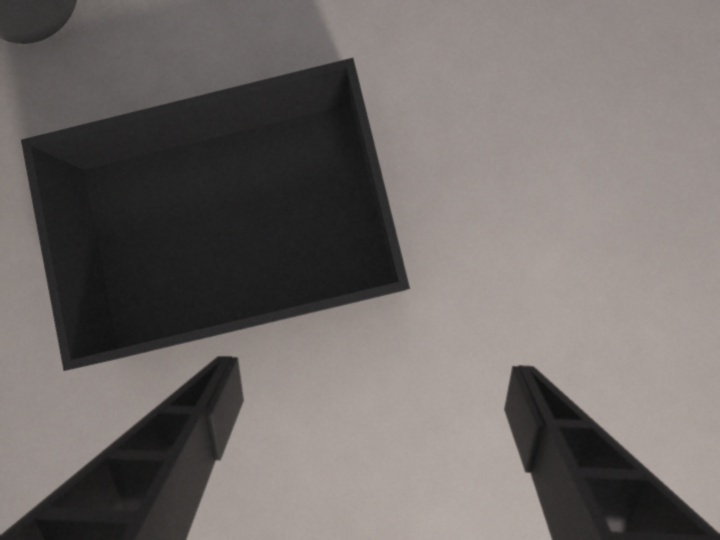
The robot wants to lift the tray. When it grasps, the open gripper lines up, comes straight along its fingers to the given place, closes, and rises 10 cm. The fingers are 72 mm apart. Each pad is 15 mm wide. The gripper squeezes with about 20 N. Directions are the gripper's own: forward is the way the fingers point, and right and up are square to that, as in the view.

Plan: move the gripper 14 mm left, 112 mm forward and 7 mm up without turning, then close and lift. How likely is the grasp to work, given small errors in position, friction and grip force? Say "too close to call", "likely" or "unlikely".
likely

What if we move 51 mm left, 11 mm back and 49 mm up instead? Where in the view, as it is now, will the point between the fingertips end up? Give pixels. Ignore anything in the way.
[129, 224]

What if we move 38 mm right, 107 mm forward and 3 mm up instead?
[457, 231]

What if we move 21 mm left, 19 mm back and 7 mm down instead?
[283, 457]

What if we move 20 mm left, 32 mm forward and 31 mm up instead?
[310, 231]
